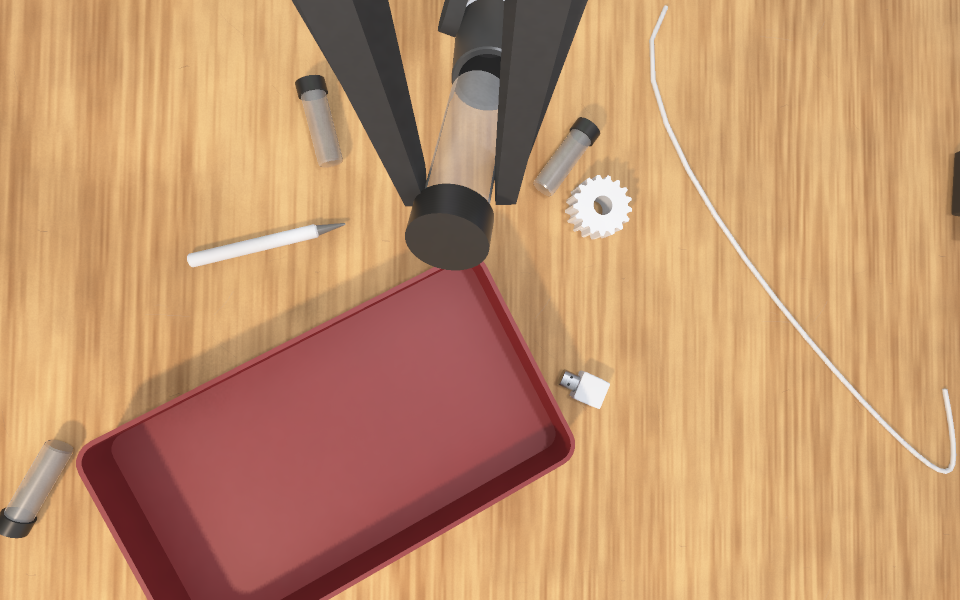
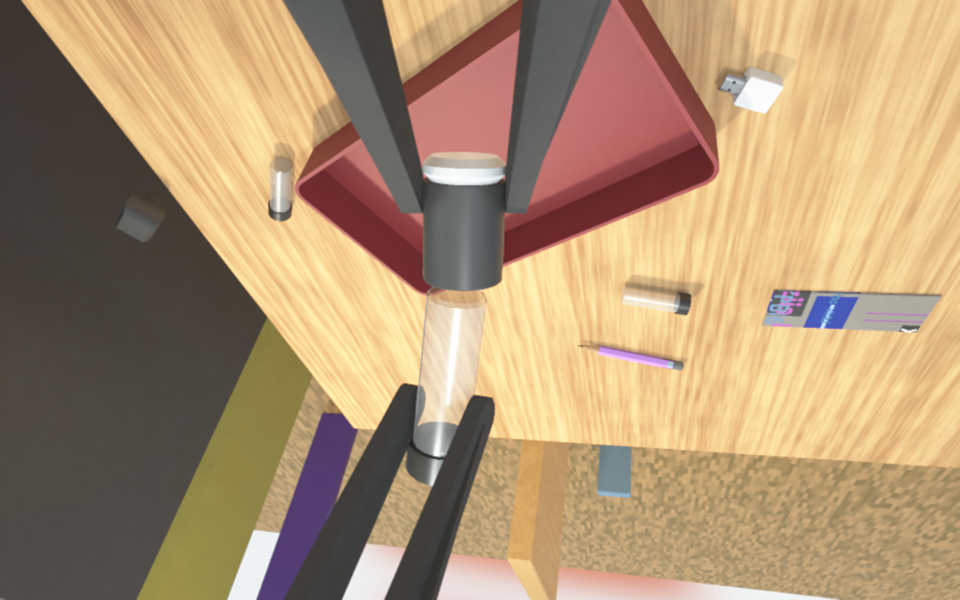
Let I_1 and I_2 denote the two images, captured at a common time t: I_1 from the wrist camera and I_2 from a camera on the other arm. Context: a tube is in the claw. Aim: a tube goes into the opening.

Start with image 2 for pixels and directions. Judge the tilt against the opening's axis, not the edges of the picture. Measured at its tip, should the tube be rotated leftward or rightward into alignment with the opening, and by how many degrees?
Leftward, 5°
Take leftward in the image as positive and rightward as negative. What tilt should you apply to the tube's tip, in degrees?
5°
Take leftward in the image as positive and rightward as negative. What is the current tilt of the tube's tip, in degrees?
-5°
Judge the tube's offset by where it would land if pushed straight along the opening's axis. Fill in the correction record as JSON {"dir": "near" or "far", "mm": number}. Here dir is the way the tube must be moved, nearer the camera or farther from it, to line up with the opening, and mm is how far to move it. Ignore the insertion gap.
{"dir": "near", "mm": 2}
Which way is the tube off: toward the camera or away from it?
Away from the camera, 2 mm.
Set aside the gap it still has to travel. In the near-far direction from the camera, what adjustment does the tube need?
Move it nearer the camera.
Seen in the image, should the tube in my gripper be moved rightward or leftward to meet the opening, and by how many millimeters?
Rightward, 1 mm
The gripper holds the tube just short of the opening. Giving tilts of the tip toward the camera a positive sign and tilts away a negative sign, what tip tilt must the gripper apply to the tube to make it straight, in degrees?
-3°
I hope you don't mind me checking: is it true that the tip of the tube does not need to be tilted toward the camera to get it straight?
Yes
